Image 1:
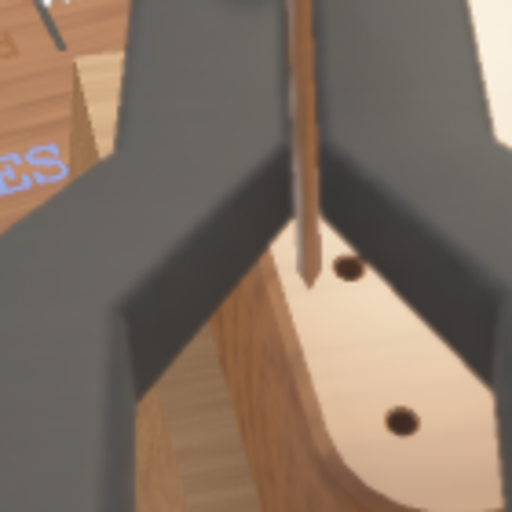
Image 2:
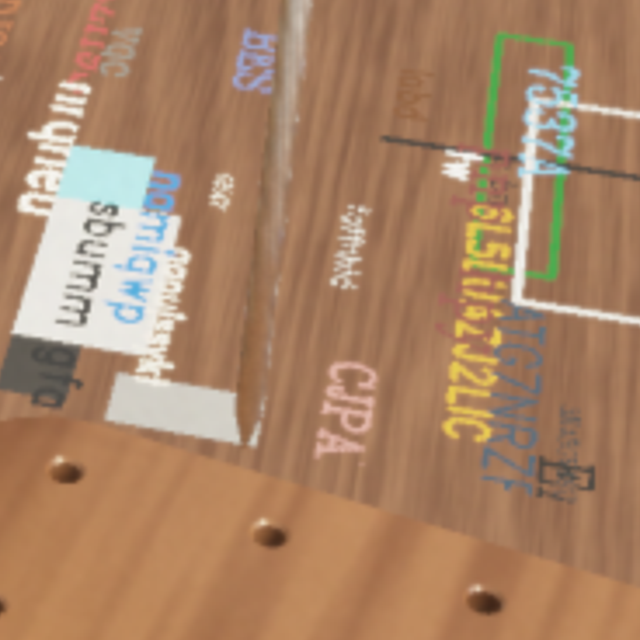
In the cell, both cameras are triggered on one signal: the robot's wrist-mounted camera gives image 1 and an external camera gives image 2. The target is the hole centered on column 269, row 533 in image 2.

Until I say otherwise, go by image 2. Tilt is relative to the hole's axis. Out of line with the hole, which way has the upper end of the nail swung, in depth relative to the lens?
Away from the lens
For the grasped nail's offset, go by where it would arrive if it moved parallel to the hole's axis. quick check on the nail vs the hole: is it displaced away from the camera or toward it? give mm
away from the camera, 5.6 mm
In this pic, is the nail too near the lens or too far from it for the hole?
Too far
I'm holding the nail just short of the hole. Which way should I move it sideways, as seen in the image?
Right.
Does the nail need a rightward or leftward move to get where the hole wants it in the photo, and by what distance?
Rightward, 3.0 mm
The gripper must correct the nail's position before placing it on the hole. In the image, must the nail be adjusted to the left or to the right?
To the right
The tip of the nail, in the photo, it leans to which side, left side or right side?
right
